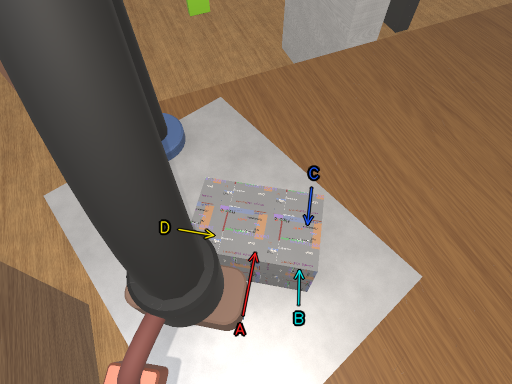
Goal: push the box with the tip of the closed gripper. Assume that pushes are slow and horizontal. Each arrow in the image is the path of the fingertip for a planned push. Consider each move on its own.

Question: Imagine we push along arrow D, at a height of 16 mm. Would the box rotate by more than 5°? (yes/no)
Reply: no

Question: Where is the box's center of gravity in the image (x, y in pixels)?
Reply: (256, 235)

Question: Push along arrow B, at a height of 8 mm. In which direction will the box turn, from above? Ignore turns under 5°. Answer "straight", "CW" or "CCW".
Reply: CCW
